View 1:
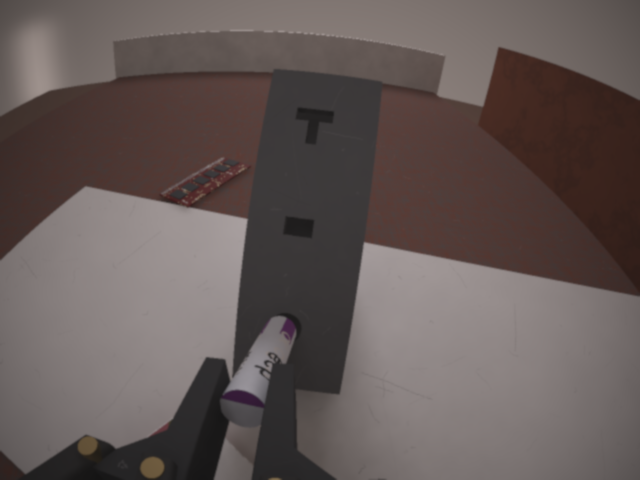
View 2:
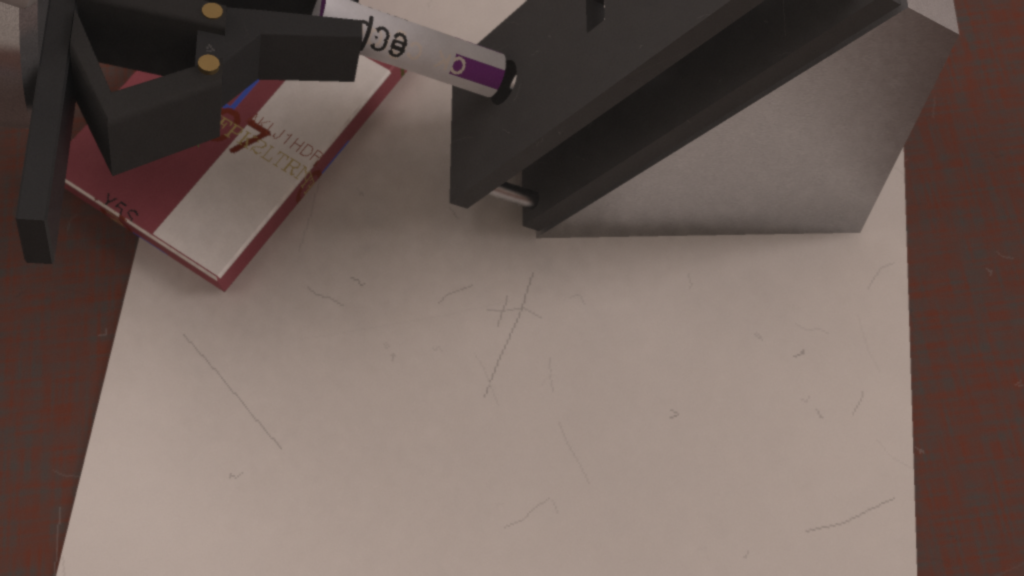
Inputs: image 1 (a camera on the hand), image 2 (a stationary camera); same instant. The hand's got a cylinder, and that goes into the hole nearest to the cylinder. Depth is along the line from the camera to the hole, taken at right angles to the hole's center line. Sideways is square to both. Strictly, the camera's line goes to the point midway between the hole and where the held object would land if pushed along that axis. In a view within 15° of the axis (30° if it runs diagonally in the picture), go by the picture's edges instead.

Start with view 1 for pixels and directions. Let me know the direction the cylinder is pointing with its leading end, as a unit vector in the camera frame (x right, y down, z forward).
[0.06, -0.11, 0.99]

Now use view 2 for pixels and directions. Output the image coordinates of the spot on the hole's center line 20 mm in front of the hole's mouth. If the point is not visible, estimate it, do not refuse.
[436, 56]

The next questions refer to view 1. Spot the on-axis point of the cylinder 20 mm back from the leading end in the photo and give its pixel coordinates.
[268, 355]

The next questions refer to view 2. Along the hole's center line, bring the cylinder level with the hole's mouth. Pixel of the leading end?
[502, 78]

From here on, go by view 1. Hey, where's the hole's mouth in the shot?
[285, 328]

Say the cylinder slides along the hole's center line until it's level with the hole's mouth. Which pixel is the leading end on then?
[281, 329]

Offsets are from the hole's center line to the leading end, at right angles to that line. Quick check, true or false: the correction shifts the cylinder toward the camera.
True

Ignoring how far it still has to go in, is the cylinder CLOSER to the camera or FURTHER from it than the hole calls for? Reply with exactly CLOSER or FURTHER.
FURTHER

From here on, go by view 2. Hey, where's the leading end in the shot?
[495, 75]

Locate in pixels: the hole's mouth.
[503, 82]

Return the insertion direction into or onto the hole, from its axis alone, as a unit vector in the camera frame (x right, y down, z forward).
[0.82, 0.23, 0.52]

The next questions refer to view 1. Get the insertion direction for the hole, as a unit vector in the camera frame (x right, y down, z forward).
[0.01, 0.00, 1.00]

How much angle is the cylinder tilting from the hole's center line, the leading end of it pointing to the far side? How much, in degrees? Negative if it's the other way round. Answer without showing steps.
-6.8

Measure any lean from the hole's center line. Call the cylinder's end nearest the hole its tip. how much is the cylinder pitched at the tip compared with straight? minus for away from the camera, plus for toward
+6.8°

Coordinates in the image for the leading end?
[280, 330]

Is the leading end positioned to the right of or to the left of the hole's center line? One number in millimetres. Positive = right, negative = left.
-1.4

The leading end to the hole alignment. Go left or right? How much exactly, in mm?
Right, 1.4 mm

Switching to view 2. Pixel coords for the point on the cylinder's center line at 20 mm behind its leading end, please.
[424, 51]

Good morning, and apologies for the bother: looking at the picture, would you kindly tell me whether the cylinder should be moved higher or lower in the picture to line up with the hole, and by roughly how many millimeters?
Lower, by 0.9 mm
